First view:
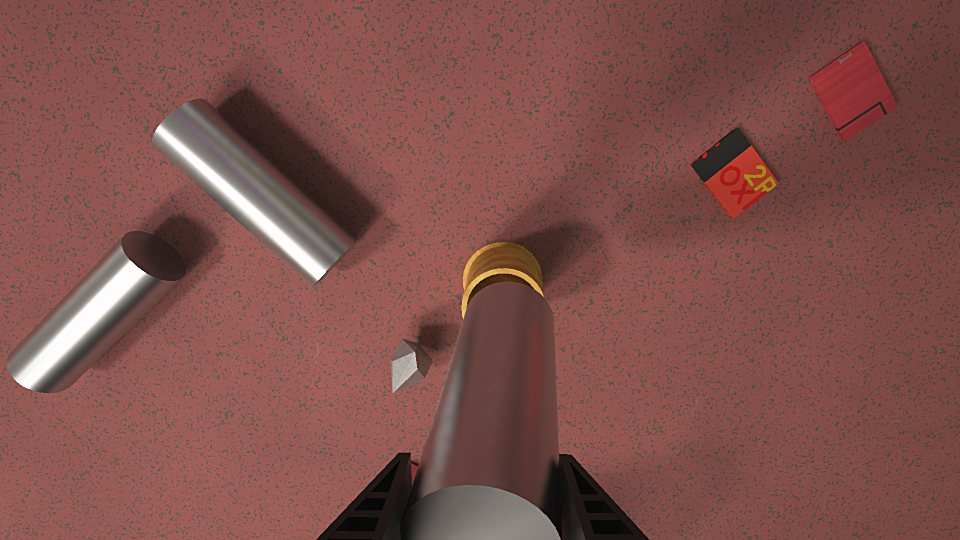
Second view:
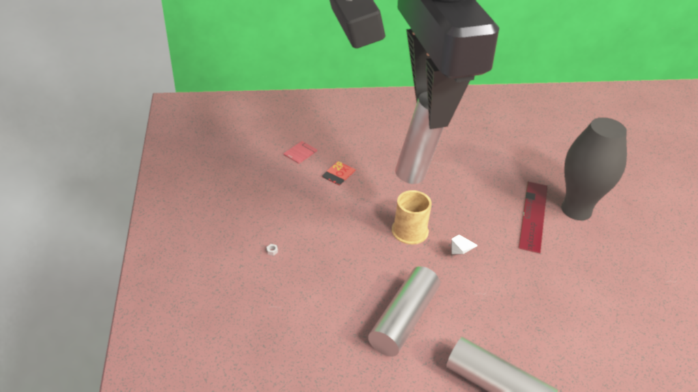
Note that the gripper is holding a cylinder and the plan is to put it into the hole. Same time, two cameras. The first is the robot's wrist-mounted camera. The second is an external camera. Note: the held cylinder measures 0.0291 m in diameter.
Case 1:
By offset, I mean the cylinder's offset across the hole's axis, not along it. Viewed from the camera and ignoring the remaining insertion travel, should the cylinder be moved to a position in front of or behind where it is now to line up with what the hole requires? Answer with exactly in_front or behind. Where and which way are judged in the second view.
behind
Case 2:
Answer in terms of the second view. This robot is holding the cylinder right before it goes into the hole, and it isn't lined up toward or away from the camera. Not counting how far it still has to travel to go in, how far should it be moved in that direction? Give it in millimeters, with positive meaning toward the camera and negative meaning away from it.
-2 mm
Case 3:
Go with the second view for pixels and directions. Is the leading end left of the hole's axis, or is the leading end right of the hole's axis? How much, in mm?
Left, 8 mm
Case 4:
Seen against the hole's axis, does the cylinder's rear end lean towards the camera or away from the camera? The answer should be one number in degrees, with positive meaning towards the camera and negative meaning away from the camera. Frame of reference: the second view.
1
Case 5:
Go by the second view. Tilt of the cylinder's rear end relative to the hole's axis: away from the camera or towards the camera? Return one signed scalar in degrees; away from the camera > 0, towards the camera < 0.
-1
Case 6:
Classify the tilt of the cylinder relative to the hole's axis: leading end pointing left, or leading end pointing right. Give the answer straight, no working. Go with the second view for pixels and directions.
Left
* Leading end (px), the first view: [508, 322]
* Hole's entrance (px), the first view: [503, 308]
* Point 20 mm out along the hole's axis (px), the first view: [503, 327]
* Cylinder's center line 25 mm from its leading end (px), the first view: [503, 364]
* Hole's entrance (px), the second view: [414, 201]
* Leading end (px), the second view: [410, 173]
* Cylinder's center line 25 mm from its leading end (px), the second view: [416, 153]
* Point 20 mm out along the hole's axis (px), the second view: [416, 186]
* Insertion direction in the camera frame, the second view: [-0.05, 0.73, 0.68]
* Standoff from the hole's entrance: 38 mm
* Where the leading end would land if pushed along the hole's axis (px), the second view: [405, 202]
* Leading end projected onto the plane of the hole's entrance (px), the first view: [507, 288]
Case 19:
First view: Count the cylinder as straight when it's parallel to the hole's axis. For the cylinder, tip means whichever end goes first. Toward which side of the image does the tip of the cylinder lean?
Right
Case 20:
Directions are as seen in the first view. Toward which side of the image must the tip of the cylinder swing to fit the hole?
Left
